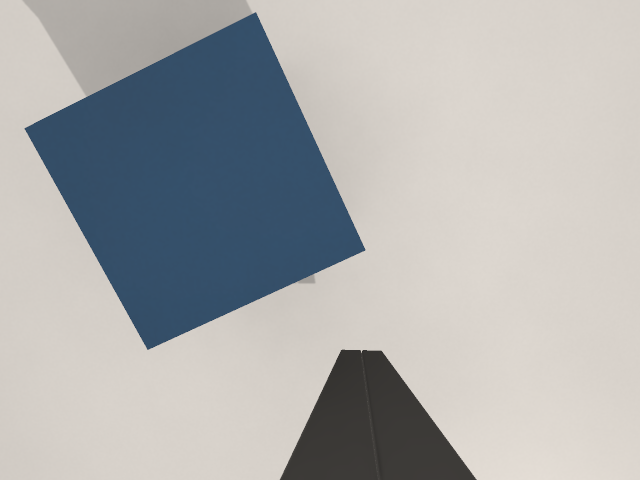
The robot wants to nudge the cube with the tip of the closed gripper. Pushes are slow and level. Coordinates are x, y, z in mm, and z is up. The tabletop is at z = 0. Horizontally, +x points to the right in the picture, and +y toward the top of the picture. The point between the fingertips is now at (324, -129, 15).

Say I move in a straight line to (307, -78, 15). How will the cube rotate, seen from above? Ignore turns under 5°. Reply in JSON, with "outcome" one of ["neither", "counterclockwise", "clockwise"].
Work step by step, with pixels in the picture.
The push goes from (358, 378) to (277, 138).
In the picture, it goes mostly up.
The center of mass is at (222, 183). Projected to the push's height, it's at (226, 182).
The push's line passes right of the center of mass.
Pushing up, right of the center of mass, turns it counterclockwise.
Answer: {"outcome": "counterclockwise"}

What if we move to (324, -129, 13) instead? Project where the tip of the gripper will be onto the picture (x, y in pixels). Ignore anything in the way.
(357, 373)
